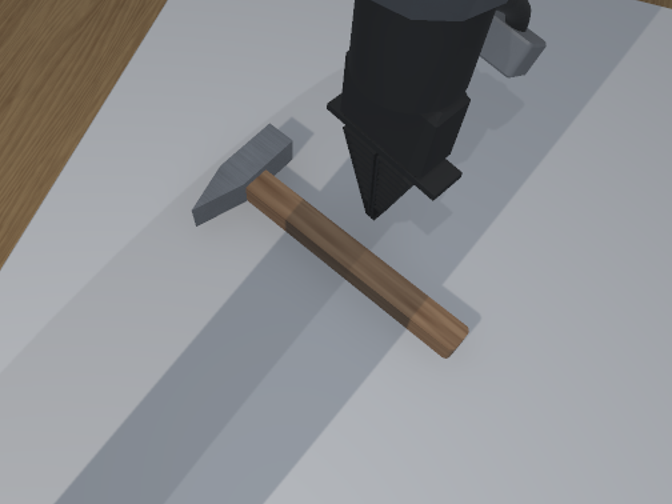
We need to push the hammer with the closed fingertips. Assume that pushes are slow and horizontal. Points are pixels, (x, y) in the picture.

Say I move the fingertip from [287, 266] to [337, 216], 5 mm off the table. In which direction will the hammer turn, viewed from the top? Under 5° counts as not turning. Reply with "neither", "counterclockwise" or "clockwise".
counterclockwise
